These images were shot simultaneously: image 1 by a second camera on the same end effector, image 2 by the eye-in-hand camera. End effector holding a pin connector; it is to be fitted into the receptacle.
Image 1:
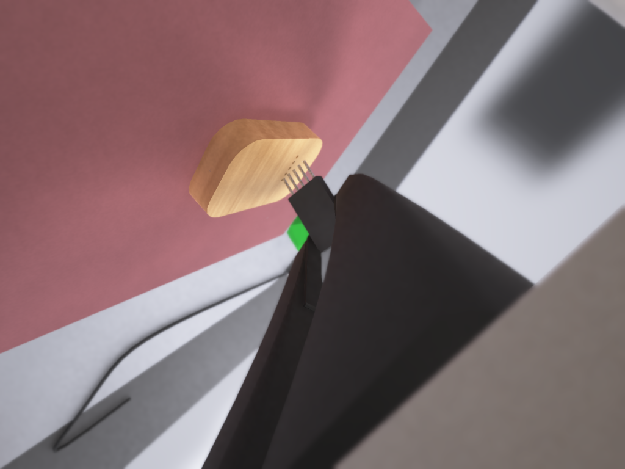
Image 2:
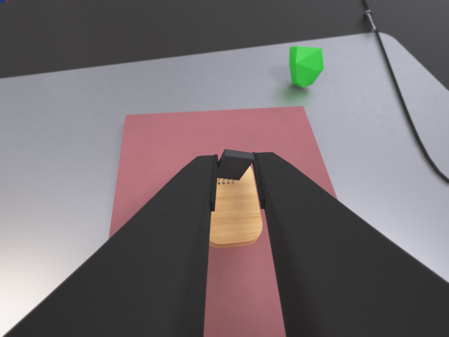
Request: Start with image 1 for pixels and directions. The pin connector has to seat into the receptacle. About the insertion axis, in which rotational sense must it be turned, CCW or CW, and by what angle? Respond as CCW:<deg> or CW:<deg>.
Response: CCW:5

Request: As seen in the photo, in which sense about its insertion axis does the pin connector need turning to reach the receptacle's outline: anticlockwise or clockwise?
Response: anticlockwise

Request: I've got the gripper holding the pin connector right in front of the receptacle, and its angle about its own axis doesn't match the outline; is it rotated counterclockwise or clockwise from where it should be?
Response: It's rotated 5° clockwise from where it should be.

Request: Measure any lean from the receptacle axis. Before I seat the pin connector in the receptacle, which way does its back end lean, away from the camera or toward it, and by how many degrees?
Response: Away from the camera, by 3 degrees.

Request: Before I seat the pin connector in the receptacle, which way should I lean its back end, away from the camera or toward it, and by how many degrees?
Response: Toward the camera, by 3 degrees.

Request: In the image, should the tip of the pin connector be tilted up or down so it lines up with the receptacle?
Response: down

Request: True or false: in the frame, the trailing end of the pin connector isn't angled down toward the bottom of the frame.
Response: False

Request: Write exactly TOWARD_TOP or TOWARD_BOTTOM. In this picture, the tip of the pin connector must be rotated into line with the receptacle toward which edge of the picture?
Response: TOWARD_BOTTOM
